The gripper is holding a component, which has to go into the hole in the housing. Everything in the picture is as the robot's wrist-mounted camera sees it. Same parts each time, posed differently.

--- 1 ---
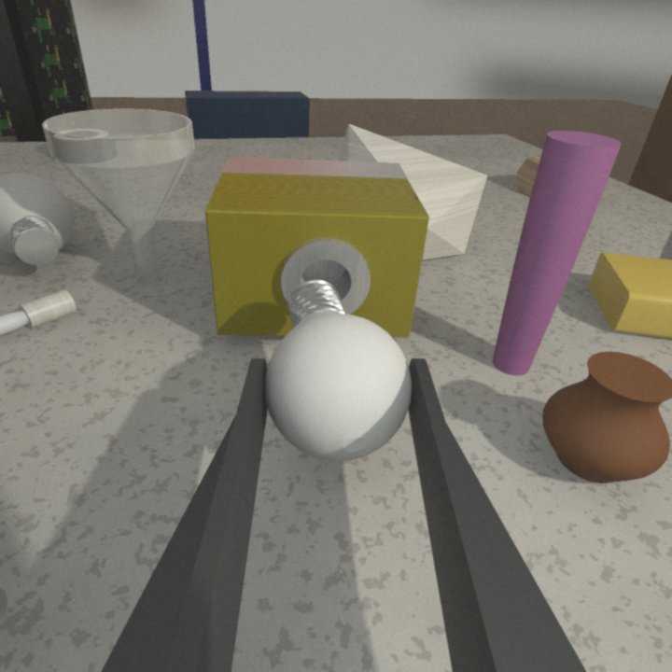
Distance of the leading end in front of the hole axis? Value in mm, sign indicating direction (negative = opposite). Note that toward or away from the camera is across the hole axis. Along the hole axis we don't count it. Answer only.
+0.8

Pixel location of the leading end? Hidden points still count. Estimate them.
(313, 299)

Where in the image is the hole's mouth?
(325, 283)

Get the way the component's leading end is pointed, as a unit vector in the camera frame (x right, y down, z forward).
[-0.19, -0.65, 0.73]

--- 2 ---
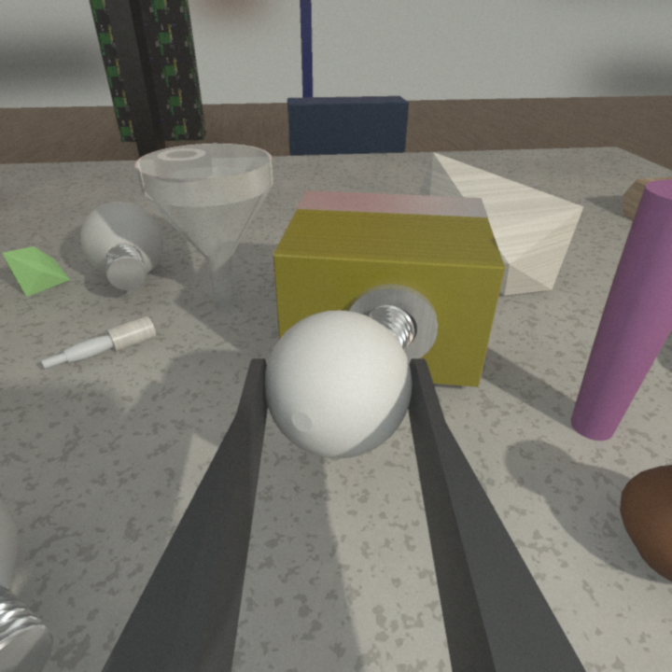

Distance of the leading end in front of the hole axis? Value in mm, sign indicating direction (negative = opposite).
+2.4

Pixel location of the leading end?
(390, 328)

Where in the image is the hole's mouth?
(390, 329)

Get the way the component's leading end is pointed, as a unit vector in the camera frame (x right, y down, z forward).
[0.45, -0.40, 0.80]

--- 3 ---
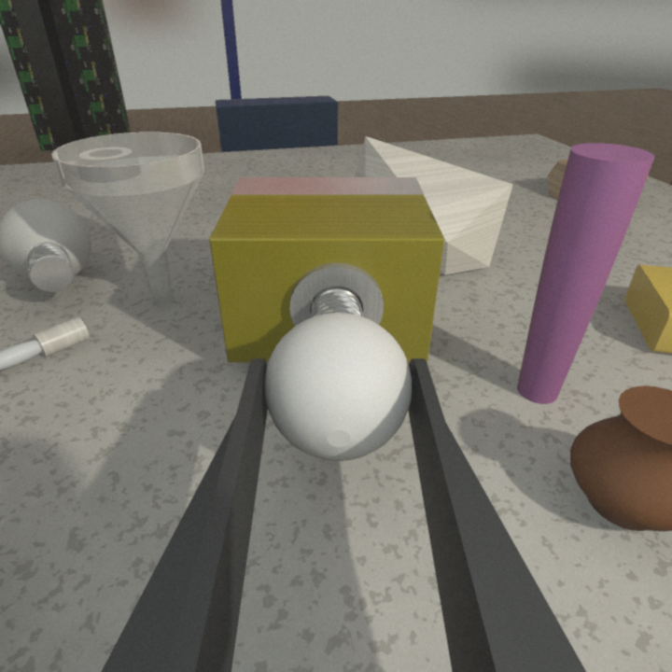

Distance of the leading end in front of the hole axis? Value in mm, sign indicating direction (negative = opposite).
0.0

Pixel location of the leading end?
(336, 309)

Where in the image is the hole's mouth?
(336, 309)

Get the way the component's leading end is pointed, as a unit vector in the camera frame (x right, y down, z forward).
[0.00, -0.57, 0.82]

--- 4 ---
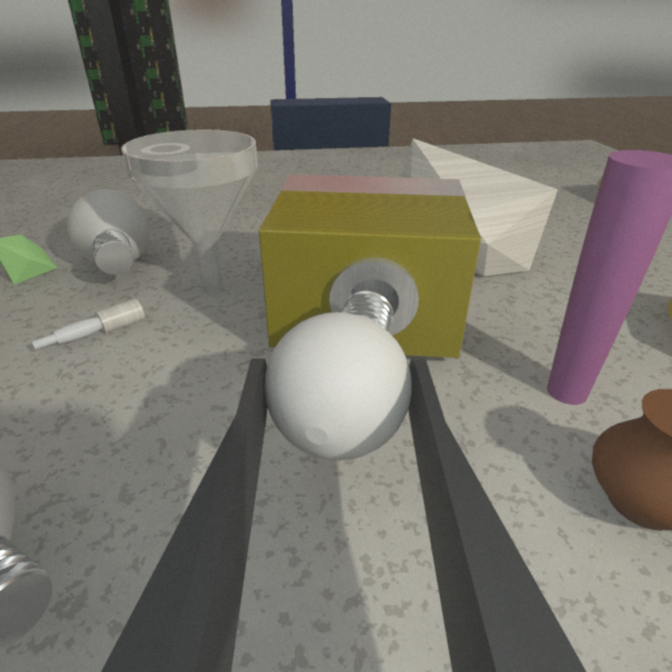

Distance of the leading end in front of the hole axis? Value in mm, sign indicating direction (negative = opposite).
+2.3

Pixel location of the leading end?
(368, 312)

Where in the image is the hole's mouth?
(373, 301)

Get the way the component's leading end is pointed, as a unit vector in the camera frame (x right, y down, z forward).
[0.27, -0.55, 0.79]

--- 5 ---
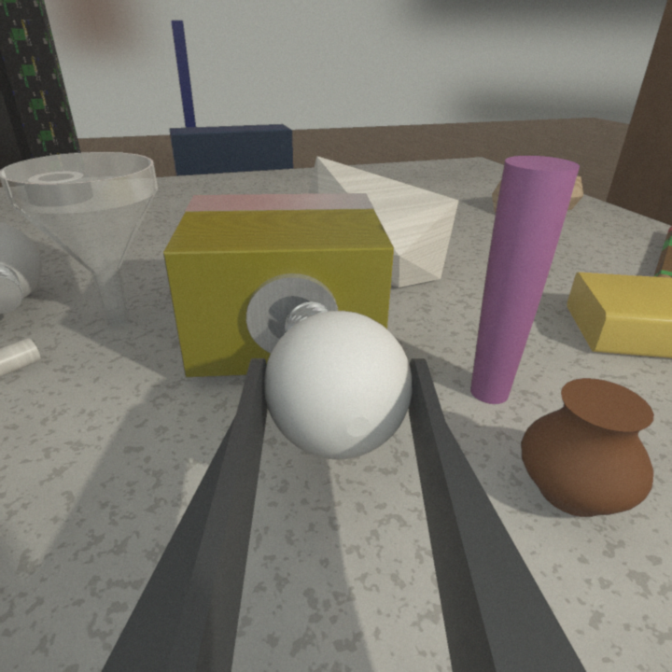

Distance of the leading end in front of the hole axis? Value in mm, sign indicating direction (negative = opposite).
-0.7

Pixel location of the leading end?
(309, 324)

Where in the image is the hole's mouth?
(292, 319)

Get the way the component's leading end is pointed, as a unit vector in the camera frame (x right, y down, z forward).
[-0.23, -0.44, 0.87]
